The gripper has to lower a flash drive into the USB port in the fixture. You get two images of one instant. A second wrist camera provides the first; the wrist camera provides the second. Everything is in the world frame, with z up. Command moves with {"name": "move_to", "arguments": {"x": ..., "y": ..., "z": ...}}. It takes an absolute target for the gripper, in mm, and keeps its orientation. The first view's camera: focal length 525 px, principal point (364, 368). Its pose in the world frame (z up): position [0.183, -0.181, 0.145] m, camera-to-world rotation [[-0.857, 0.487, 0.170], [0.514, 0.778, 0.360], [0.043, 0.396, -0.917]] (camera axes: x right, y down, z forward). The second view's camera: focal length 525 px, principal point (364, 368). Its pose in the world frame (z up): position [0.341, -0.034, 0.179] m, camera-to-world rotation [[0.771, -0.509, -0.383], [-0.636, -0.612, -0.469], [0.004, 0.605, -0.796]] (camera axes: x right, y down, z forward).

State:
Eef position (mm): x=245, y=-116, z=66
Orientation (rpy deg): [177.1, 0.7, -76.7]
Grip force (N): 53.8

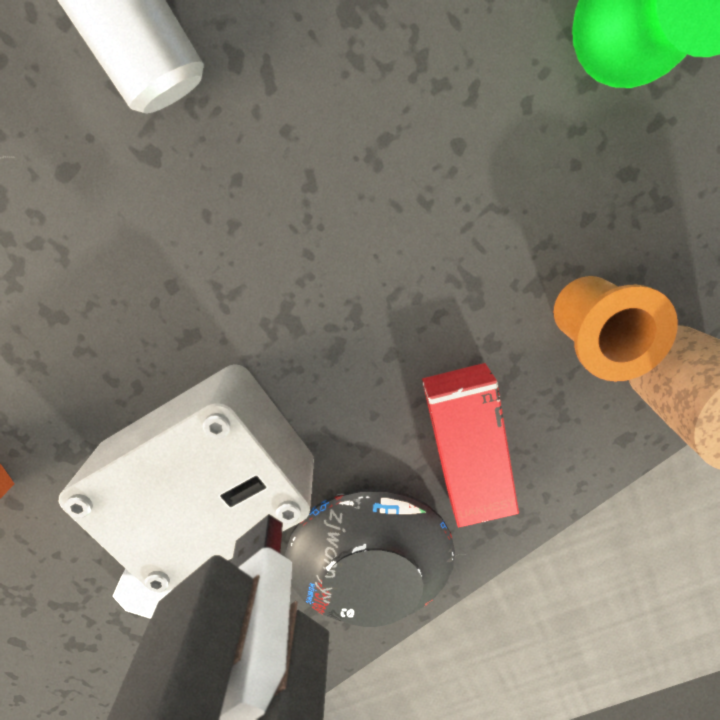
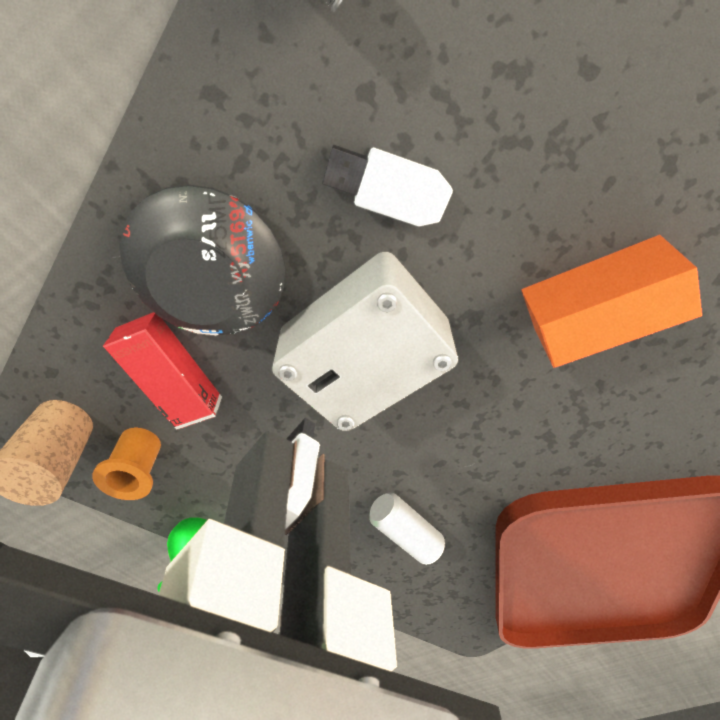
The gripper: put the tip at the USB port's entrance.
{"name": "move_to", "arguments": {"x": 254, "y": -116, "z": 45}}
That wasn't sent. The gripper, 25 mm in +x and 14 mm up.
{"name": "move_to", "arguments": {"x": 270, "y": -116, "z": 80}}
